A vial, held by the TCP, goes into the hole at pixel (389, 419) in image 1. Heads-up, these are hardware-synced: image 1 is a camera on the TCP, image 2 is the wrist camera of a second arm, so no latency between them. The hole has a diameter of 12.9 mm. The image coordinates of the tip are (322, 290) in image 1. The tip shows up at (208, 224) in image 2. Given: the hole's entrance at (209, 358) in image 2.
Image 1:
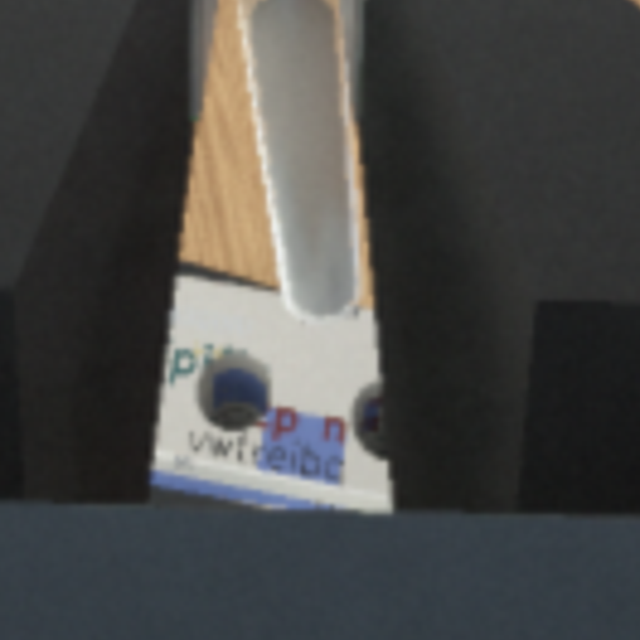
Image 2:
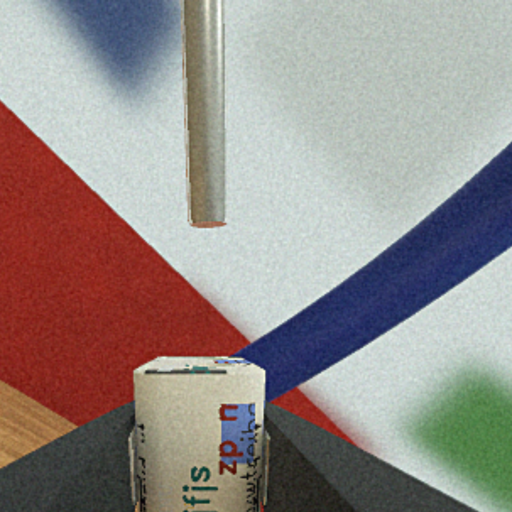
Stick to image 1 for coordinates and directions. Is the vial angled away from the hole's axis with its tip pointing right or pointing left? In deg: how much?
right, 6°
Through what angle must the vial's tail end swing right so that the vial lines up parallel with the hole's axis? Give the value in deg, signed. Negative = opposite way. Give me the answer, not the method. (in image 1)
6
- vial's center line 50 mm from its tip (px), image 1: (296, 61)
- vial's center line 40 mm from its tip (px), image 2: (204, 49)
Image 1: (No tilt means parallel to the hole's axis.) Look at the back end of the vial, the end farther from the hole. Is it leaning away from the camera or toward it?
Away
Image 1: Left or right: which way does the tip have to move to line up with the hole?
right
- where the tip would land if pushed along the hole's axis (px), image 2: (207, 361)
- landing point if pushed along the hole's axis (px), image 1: (313, 401)
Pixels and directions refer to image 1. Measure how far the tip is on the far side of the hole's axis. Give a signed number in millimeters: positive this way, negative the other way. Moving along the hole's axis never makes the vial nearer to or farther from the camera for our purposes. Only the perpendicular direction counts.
0
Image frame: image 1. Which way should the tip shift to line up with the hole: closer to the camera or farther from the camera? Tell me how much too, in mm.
0 mm
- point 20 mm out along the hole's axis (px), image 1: (400, 365)
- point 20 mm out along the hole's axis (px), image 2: (209, 296)
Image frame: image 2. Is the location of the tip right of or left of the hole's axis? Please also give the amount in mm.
0 mm
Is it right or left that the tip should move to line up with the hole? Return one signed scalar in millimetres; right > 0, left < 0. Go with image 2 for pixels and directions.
0
